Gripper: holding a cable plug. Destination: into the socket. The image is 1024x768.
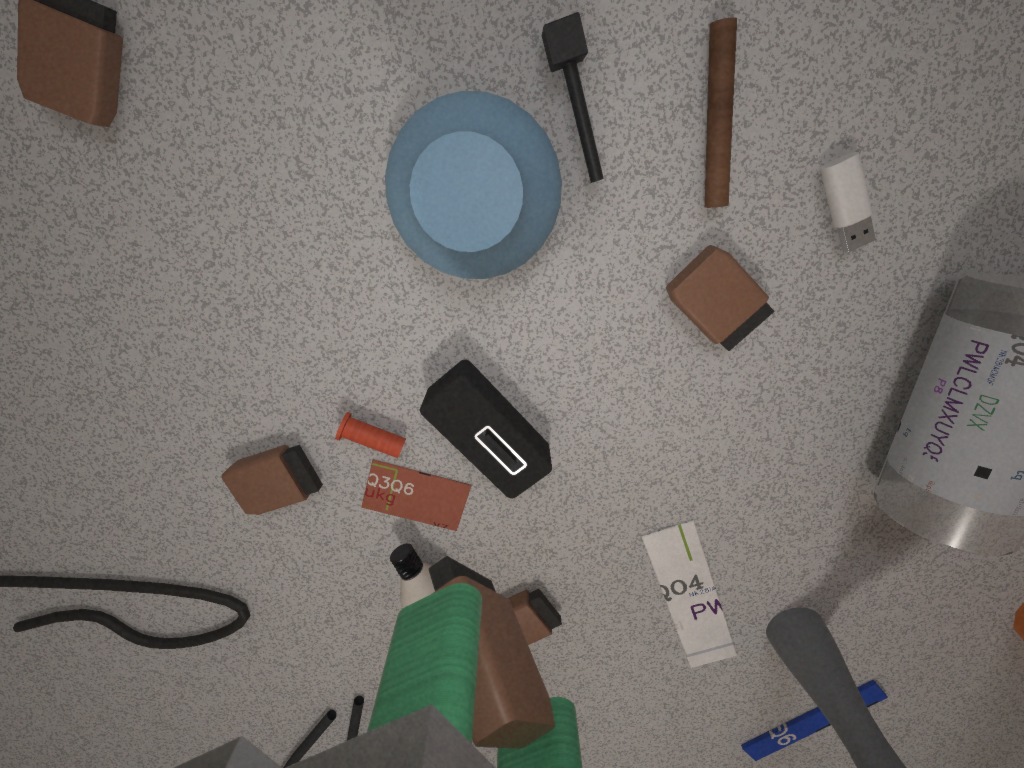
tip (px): [461, 574]
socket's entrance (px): [501, 450]
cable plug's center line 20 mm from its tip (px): [485, 641]
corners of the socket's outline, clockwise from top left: [476, 436], [487, 427], [524, 464], [513, 473]
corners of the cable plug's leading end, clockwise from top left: [427, 568], [446, 555], [491, 580], [474, 591]
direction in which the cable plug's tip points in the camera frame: [-0.38, -0.60, 0.70]
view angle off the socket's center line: 31°

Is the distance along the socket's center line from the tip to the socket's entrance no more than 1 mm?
no
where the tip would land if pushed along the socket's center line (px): [481, 423]
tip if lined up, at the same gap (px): [493, 613]

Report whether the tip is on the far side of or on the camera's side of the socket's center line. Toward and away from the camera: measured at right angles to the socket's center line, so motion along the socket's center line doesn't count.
camera's side

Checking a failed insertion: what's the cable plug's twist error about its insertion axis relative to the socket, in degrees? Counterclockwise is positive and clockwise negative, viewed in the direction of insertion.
-9°

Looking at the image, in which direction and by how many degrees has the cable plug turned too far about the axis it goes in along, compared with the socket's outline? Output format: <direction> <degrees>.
clockwise 9

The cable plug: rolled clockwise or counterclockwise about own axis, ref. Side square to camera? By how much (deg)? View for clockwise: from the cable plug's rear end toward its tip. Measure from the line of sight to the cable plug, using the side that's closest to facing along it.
22° counterclockwise

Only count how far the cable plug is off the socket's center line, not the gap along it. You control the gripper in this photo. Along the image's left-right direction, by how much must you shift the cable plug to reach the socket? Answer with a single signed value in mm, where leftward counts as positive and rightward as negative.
-10.4 mm

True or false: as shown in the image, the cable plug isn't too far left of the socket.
False

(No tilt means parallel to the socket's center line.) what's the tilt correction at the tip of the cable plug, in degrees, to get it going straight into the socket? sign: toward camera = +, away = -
-17°

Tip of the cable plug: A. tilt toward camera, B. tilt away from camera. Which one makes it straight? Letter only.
B
